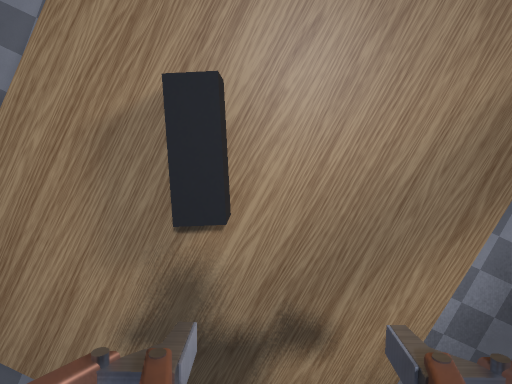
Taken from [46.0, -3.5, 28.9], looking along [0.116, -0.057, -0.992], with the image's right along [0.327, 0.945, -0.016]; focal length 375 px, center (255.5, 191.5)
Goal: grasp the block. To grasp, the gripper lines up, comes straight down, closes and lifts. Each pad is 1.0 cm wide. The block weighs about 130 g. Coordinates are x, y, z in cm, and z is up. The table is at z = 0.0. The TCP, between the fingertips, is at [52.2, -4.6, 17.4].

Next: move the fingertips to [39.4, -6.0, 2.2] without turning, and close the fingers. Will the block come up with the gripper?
No.

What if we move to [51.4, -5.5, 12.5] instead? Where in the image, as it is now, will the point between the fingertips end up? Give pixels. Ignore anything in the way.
[257, 271]

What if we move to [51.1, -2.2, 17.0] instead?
[349, 278]

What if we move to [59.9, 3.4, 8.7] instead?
[455, 337]

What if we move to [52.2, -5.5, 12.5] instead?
[263, 288]

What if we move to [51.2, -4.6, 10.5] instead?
[273, 248]
